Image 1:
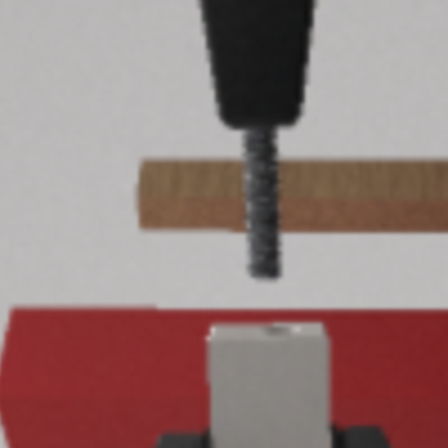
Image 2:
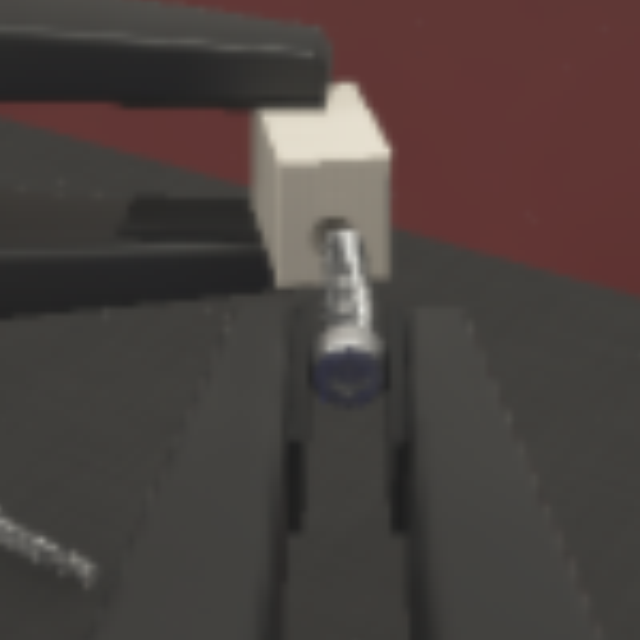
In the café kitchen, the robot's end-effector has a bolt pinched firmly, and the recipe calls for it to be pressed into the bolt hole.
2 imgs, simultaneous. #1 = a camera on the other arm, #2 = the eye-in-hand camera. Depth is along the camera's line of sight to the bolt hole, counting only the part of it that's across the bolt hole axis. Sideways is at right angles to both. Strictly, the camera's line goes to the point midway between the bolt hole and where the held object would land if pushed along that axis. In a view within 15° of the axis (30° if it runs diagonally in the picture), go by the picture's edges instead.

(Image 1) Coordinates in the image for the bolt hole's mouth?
(281, 330)

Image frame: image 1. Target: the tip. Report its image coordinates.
(264, 276)

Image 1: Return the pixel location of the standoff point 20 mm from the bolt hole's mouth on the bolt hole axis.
(277, 185)

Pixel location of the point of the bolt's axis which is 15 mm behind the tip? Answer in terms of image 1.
(261, 168)

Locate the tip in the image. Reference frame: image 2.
(344, 248)

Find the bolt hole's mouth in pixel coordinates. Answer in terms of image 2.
(332, 237)

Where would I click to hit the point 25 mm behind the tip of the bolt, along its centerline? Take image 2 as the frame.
(348, 356)

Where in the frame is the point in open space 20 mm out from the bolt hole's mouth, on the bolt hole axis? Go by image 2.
(365, 315)

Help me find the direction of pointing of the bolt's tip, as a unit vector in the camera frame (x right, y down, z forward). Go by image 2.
[0.00, -0.44, 0.90]

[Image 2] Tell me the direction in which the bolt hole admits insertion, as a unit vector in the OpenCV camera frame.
[-0.17, -0.43, 0.89]

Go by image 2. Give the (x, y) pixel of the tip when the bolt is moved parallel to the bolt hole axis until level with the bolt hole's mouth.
(332, 220)

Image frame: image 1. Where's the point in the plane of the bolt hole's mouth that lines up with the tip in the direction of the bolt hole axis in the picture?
(266, 330)

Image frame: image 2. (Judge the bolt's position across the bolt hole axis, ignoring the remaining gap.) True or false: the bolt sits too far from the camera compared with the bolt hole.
False

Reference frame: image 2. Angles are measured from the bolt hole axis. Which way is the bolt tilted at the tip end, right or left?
Right

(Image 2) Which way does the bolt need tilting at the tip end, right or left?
Left
